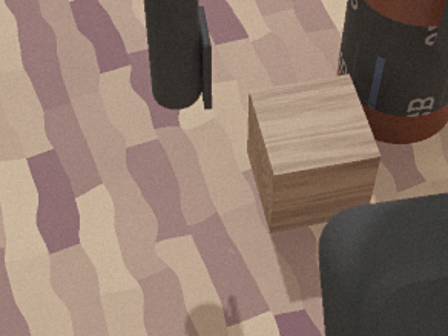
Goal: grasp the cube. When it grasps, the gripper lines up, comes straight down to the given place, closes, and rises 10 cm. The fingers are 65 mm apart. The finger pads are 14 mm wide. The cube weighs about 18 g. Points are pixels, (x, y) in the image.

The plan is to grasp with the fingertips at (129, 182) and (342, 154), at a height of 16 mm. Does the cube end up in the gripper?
No.
